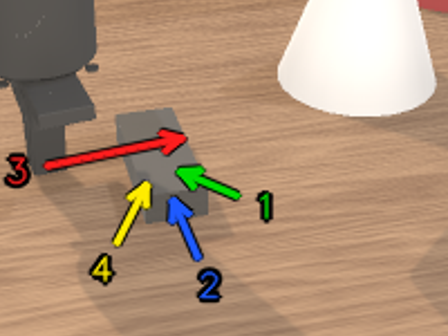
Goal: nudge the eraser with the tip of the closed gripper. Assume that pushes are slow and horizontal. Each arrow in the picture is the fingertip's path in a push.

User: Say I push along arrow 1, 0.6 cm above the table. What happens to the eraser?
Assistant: It slides, and turns clockwise by about 10° (seen from above).
